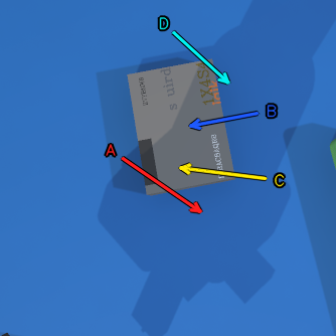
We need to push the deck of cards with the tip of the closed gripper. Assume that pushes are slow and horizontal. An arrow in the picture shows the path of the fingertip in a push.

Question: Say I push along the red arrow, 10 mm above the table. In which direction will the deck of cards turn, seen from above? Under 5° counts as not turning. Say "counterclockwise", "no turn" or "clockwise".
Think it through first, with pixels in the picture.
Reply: The push goes from (122, 158) to (199, 211).
In the picture, it goes mostly right.
The center of mass is at (181, 127).
The push's line passes below the center of mass.
Pushing right, below the center of mass, turns it counterclockwise.
Answer: counterclockwise
